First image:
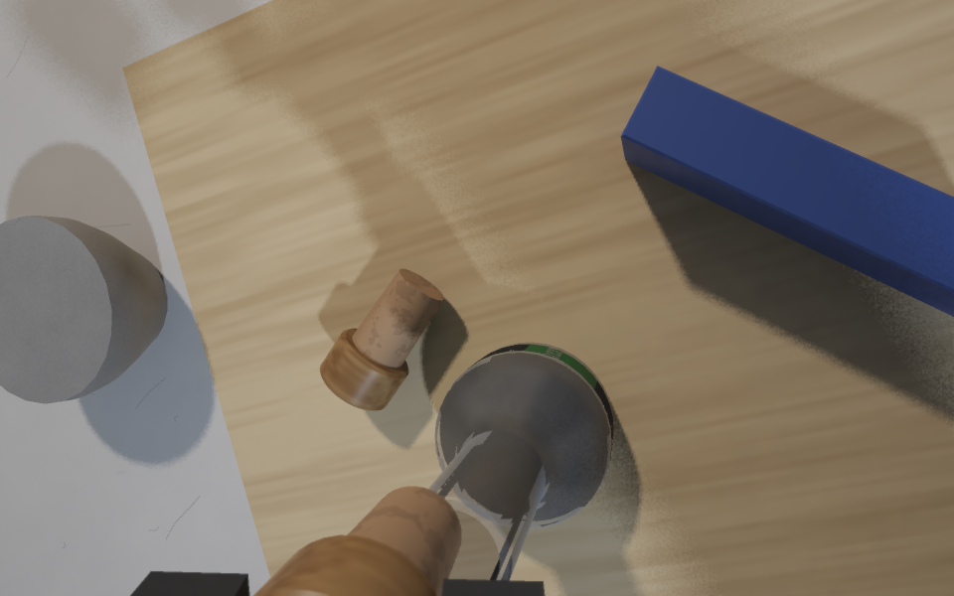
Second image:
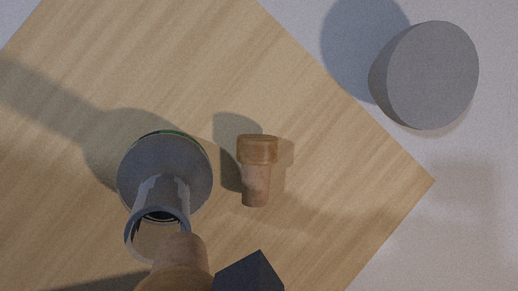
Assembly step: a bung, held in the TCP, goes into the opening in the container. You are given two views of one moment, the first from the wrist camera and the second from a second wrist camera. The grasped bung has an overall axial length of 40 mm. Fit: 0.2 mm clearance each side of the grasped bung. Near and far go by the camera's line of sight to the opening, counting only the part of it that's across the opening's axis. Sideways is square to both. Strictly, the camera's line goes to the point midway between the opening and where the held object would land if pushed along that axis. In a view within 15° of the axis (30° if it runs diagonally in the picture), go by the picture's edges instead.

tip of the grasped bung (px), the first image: (416, 531)
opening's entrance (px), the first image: (451, 556)
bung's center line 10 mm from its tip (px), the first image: (397, 561)
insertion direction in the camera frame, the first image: [0.25, -0.09, 0.96]
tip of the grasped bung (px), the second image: (182, 253)
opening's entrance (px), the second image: (158, 235)
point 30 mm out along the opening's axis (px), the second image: (150, 289)
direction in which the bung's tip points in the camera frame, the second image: [-0.17, -0.22, 0.96]
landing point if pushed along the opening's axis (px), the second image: (181, 244)
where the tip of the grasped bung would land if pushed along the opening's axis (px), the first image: (429, 514)

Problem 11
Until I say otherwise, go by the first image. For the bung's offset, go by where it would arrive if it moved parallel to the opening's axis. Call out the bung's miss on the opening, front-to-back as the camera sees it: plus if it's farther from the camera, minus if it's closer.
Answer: -4.0 mm

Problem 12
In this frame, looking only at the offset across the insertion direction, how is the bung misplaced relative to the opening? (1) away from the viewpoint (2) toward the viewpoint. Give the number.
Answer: 2

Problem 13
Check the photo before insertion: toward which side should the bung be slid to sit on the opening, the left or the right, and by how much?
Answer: The right, 7.5 mm

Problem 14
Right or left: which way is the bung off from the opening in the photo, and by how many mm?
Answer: Left, 7.5 mm

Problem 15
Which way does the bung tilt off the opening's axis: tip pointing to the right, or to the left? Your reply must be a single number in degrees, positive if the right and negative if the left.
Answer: -3

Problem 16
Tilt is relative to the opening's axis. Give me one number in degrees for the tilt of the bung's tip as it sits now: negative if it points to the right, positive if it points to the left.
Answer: +3°

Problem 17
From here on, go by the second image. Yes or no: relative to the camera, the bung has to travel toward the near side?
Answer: Yes
